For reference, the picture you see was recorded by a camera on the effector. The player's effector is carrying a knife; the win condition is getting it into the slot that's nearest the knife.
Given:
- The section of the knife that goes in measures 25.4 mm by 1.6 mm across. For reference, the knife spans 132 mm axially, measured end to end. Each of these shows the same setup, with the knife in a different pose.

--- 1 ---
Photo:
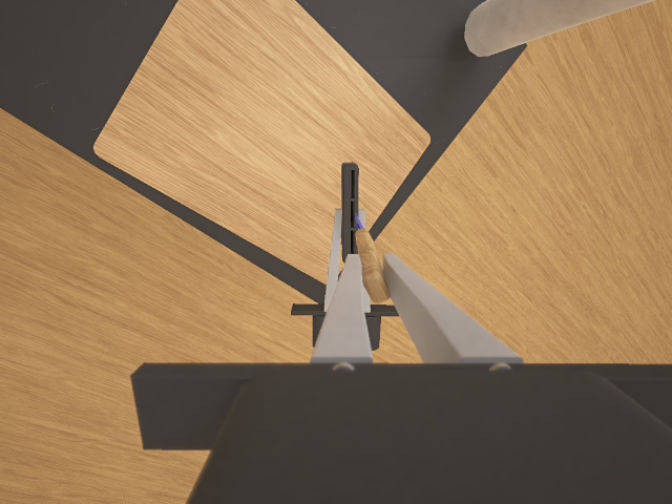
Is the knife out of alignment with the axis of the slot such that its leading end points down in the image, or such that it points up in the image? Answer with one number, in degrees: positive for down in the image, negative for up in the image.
0.0
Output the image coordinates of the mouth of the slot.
(352, 214)

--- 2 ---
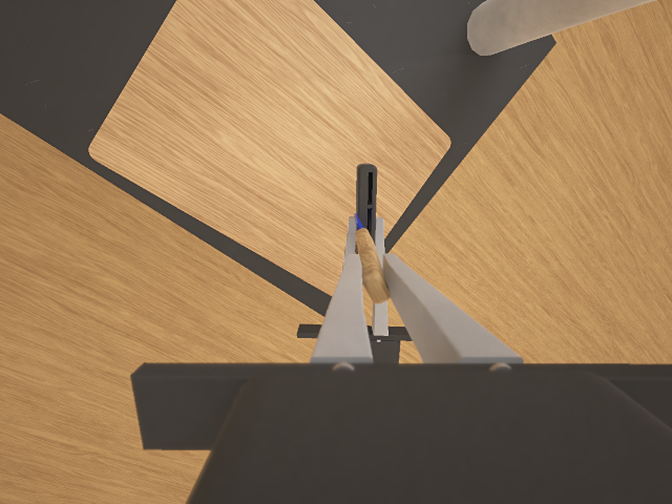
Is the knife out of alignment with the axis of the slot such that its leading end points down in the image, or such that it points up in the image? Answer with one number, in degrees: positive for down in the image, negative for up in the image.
-1.6
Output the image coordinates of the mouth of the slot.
(369, 223)

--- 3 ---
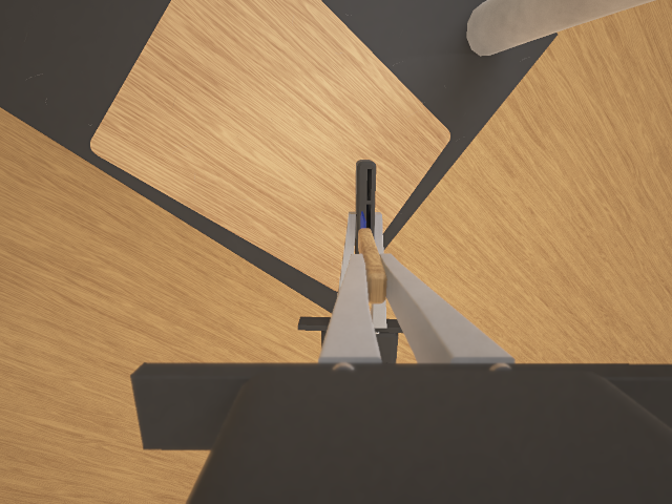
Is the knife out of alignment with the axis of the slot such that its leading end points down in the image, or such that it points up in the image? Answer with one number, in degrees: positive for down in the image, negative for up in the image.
0.0
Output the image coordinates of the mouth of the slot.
(368, 219)
